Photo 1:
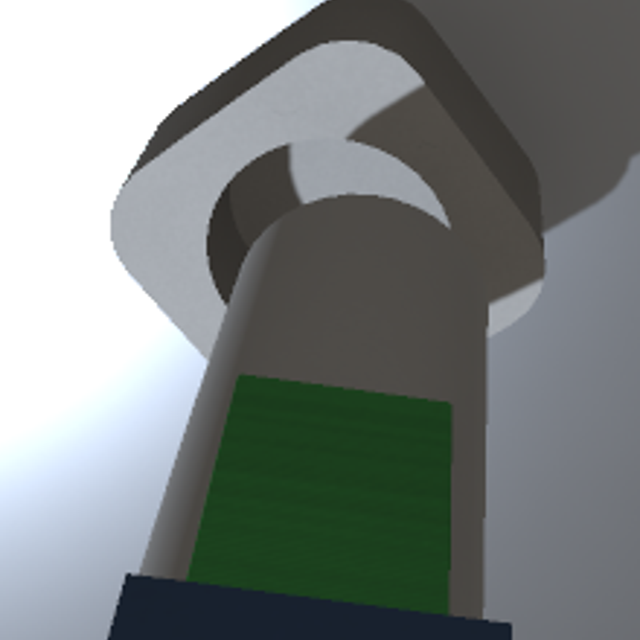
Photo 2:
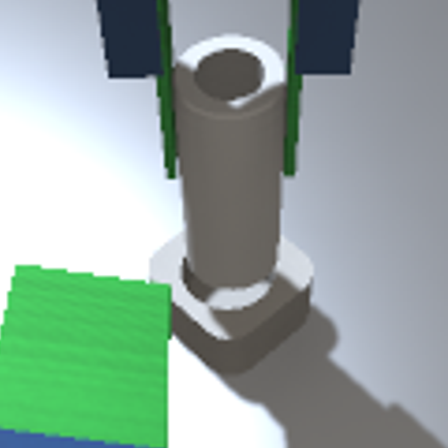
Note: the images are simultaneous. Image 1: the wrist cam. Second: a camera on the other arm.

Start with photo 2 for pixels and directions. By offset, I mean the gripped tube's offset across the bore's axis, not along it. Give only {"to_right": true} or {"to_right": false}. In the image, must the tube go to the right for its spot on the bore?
{"to_right": false}
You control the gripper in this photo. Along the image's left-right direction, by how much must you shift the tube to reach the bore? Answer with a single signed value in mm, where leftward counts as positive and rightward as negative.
+1.6 mm
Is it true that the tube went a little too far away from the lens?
No
